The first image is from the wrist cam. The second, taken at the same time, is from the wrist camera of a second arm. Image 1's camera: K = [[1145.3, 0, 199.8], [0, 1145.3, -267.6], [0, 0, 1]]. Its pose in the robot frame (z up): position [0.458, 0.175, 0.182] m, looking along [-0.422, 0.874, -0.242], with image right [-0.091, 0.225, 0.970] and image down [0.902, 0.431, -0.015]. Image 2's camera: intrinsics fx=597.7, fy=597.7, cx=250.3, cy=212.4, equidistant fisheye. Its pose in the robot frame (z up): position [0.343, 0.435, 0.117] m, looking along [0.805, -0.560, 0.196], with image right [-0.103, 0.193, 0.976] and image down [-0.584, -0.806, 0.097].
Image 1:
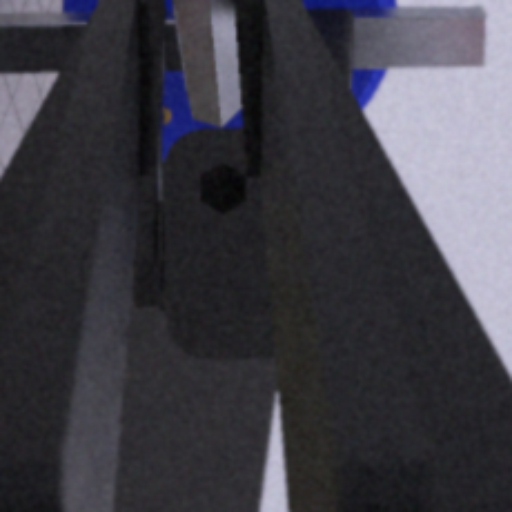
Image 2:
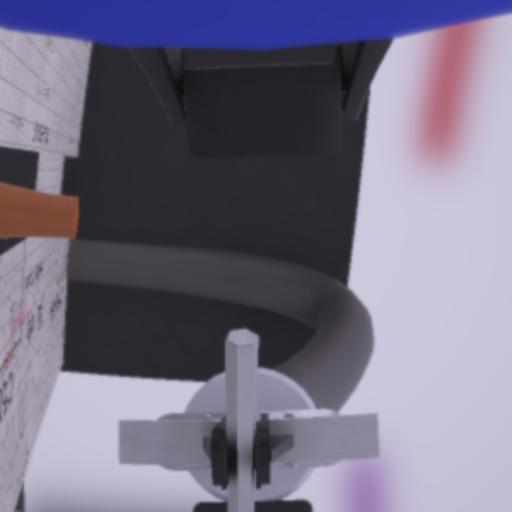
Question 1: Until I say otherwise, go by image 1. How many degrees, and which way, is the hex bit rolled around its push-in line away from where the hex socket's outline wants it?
12° counterclockwise.
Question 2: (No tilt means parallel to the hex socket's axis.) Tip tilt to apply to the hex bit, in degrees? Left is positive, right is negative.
+3°
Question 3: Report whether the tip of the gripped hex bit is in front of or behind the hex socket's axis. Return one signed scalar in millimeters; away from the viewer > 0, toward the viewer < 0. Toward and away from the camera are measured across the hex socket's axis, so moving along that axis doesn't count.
-8.3
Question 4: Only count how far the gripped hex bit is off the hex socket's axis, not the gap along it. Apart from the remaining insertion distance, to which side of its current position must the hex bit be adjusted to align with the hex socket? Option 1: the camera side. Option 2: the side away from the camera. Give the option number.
2
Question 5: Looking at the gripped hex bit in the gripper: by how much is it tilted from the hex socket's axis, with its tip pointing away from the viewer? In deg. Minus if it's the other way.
9
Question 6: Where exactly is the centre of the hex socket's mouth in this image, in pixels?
(223, 188)
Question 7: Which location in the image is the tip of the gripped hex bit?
(214, 99)
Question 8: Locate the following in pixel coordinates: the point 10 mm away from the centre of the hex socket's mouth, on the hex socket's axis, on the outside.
(224, 160)
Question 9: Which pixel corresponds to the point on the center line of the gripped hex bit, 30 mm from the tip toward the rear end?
(205, 10)
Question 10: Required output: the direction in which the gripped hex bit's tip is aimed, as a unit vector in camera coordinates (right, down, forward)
[0.05, 0.60, 0.80]
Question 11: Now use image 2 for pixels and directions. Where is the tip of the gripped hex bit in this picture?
(241, 337)
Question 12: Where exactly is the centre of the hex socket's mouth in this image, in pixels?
(241, 148)
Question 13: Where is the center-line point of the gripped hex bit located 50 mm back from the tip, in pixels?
(241, 477)
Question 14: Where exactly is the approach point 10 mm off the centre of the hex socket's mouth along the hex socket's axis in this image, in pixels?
(244, 197)
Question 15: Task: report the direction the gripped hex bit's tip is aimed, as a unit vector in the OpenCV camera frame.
[0.01, -0.91, -0.41]
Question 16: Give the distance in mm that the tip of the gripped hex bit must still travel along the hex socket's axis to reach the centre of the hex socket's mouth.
45.2 mm
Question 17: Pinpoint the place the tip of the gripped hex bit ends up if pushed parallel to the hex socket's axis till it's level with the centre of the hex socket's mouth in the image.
(231, 142)
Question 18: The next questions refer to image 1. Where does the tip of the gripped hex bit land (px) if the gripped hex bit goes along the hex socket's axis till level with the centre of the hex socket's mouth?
(210, 236)
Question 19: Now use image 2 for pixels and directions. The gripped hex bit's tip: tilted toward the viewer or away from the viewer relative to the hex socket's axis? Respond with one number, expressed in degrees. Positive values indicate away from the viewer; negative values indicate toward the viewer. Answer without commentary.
-9
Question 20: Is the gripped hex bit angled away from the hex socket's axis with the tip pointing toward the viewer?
Yes
